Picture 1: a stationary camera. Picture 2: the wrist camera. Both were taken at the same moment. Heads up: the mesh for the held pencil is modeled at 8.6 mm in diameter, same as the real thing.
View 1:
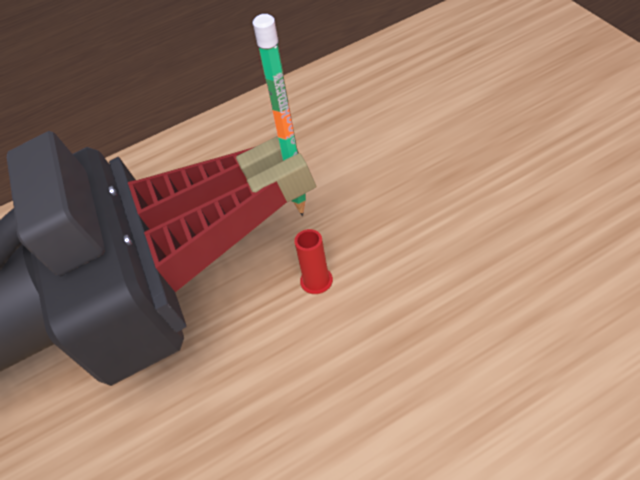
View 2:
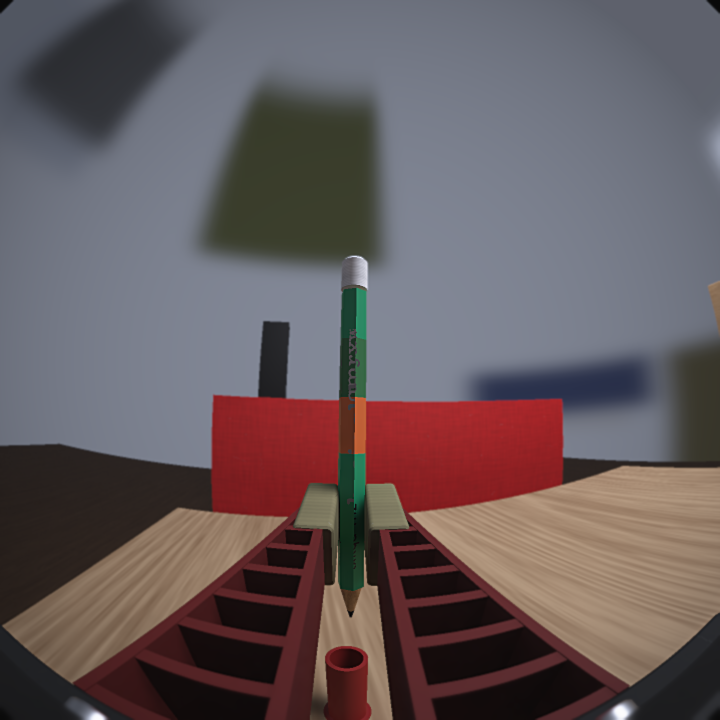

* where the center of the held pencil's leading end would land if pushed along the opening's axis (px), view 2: (350,659)
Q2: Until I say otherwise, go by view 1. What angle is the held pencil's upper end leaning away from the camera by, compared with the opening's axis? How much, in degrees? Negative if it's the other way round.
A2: 0
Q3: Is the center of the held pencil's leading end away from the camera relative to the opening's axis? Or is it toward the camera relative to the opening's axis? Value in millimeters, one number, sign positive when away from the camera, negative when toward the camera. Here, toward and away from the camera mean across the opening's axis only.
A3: -2
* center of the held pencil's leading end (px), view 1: (302,215)
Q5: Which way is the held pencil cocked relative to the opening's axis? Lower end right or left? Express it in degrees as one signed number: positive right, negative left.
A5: 0
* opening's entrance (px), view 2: (346,658)
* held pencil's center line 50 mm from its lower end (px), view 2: (351,479)
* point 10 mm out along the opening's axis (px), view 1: (305,227)
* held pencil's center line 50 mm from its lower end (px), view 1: (288,146)
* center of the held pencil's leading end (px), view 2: (350,616)
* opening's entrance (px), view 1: (308,239)
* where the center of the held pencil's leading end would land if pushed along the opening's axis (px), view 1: (307,242)
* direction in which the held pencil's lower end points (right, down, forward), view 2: [-0.01, 0.98, -0.20]
